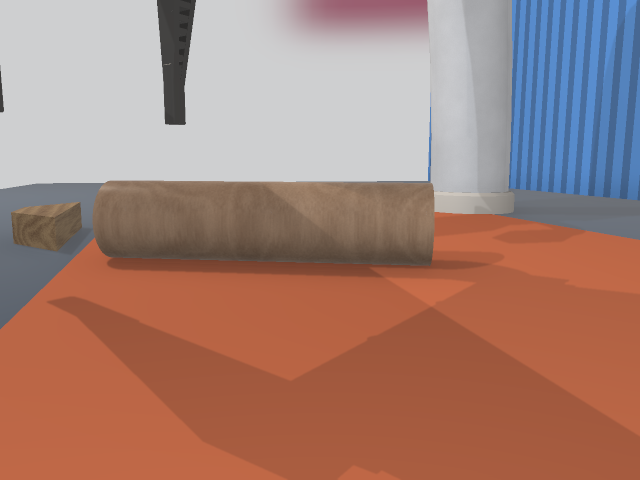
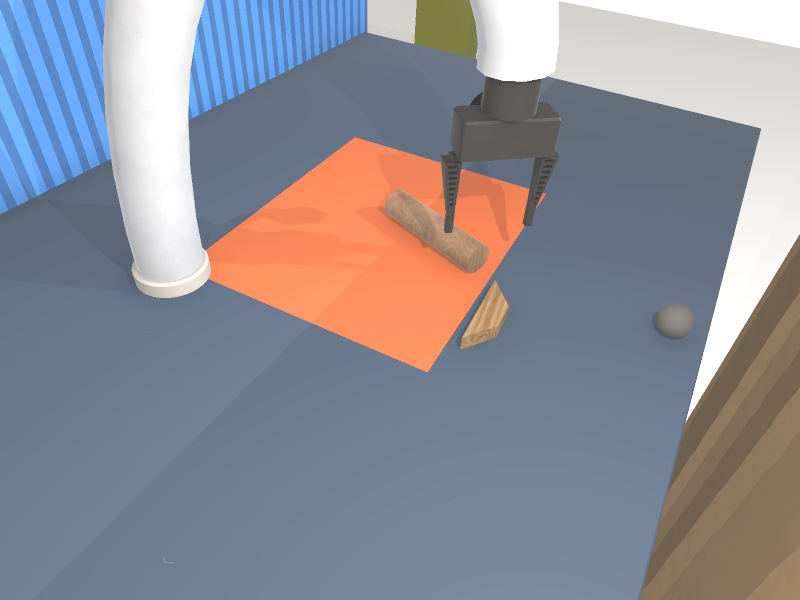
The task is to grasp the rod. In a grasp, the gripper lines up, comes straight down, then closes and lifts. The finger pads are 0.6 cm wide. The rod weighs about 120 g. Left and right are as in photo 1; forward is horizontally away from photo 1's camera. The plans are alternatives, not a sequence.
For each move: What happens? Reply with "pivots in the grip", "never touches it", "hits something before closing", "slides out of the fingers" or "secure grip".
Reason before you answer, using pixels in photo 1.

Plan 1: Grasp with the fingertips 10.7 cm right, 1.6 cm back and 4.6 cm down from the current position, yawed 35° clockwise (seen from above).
Open fingertips: [214, 217] and [391, 211]
Their height above the table: 2.5 cm
Way in: a finger hits the rod at [397, 188].
Answer: hits something before closing

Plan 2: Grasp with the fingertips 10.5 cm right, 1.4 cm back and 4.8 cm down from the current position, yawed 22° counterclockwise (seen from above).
Open fingertips: [275, 228] and [324, 209]
Their height above the table: 2.3 cm
Way in: clear.
The fingers overlap it by 1.7 cm from their tips.
Width at the pads: 3.9 cm
Once gripped, the pads press on it about 10° from head-on.
Weight: about 120 g
Center of mass: [266, 221], 2.0 cm horizontally from the middle of where it's gripped
The pads can hold that.
Answer: secure grip
